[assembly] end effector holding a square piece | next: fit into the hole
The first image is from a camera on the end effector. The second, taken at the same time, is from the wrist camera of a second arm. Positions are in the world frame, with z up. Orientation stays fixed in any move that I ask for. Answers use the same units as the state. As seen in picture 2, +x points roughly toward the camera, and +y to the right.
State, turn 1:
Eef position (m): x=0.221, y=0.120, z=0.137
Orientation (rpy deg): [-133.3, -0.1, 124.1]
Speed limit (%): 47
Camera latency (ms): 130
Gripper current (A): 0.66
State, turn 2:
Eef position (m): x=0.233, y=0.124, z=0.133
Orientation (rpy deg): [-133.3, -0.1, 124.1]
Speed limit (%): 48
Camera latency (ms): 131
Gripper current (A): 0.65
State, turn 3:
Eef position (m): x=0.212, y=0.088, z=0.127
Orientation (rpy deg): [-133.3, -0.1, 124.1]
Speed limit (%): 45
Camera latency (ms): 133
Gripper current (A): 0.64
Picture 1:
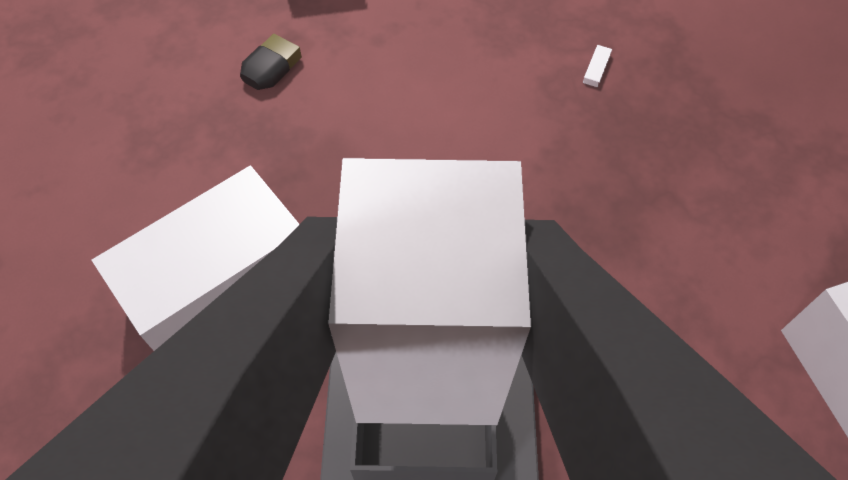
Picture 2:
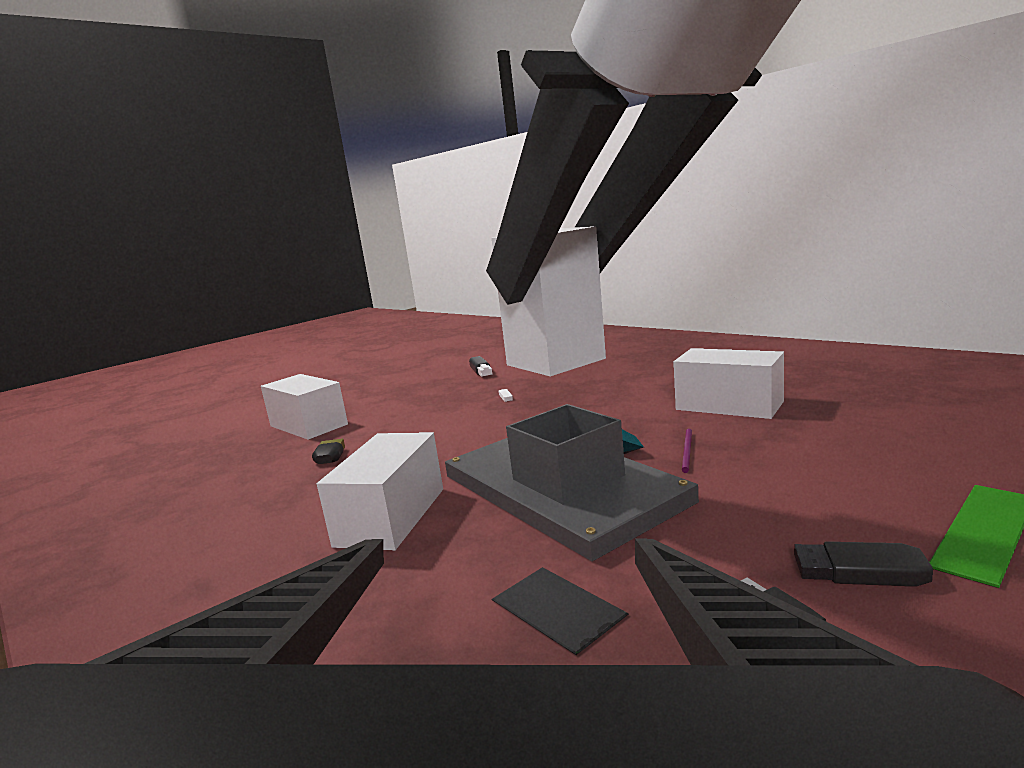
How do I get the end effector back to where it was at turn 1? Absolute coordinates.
x=0.221, y=0.120, z=0.137
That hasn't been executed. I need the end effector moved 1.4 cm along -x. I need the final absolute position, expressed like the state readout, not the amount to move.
x=0.198, y=0.088, z=0.127
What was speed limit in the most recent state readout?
45%
